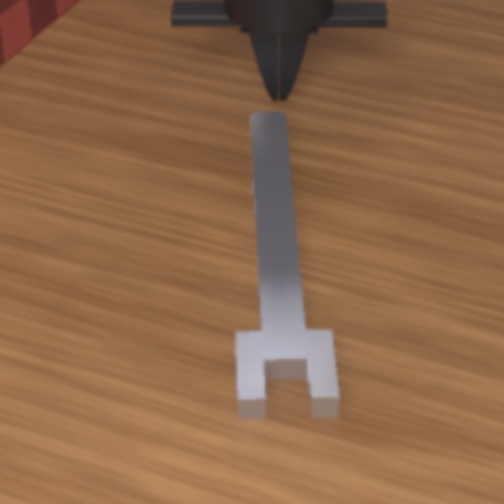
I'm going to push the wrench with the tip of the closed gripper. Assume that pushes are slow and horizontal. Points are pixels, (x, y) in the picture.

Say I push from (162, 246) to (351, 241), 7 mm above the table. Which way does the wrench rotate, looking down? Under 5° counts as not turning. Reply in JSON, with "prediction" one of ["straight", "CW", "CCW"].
{"prediction": "CW"}
